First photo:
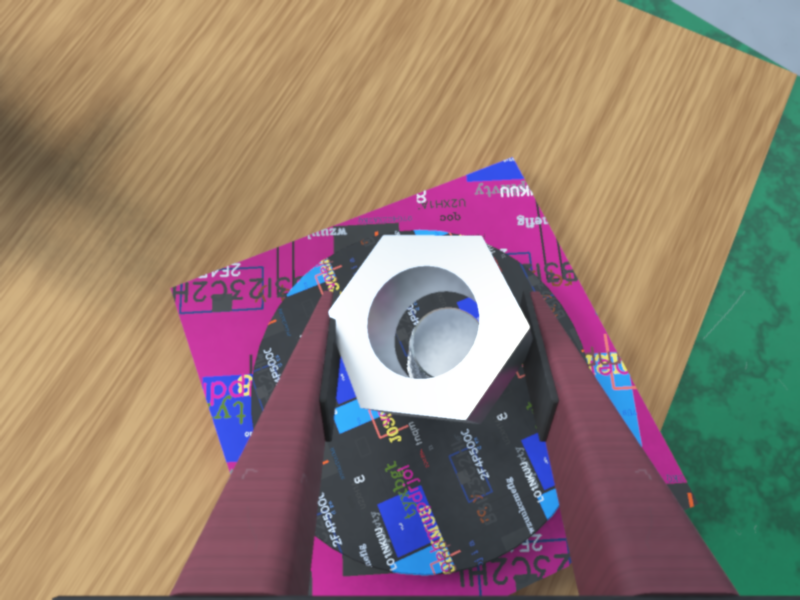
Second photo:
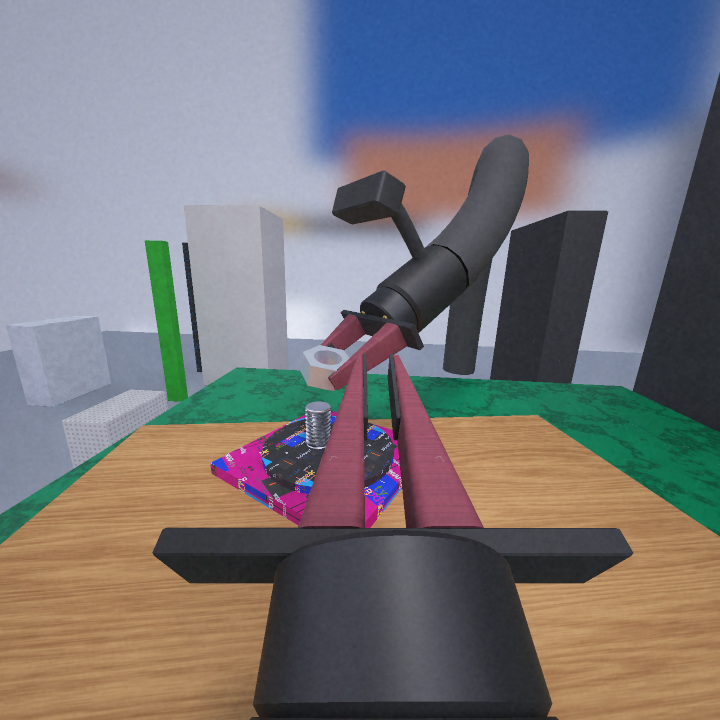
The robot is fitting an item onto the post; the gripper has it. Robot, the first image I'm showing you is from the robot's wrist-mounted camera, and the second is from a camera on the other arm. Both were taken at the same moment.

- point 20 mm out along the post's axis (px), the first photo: (456, 329)
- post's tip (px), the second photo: (318, 406)
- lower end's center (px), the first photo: (442, 339)
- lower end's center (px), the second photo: (324, 376)
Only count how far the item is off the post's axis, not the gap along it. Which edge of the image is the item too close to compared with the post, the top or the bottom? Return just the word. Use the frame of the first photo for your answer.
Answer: bottom
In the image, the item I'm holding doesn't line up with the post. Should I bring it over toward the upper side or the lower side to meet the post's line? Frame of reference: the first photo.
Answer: upper
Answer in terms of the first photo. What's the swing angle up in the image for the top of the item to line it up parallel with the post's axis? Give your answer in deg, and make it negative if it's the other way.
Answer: 0
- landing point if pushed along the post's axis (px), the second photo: (324, 406)
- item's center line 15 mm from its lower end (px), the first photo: (427, 326)
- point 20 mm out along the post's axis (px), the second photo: (317, 385)
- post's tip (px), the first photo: (449, 344)
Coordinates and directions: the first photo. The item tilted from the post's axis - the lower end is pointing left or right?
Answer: right
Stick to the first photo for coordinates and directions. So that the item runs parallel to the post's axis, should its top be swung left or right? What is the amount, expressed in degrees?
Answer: 17 deg right
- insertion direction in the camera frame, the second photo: [-0.03, 0.96, 0.26]
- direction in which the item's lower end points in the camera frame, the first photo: [0.29, 0.26, 0.92]
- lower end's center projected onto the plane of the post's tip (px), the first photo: (434, 359)
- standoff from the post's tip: 29.2 mm
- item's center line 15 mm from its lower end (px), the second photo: (327, 362)
